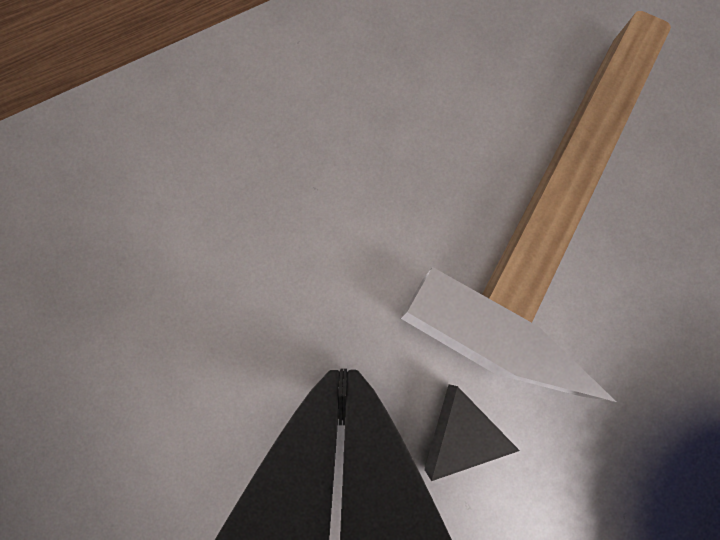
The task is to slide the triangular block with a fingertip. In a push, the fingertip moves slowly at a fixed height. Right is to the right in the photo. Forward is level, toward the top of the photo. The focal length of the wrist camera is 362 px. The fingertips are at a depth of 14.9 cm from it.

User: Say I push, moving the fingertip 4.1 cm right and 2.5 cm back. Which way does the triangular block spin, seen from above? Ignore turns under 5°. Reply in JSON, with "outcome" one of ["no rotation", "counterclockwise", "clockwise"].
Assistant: {"outcome": "counterclockwise"}

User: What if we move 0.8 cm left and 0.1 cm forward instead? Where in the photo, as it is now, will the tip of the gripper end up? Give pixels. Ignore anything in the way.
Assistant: (325, 378)

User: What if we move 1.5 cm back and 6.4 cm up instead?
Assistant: (334, 464)

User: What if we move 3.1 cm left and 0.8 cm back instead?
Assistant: (266, 401)

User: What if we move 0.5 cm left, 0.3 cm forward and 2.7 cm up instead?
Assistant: (327, 378)

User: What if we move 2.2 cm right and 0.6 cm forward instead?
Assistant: (395, 365)
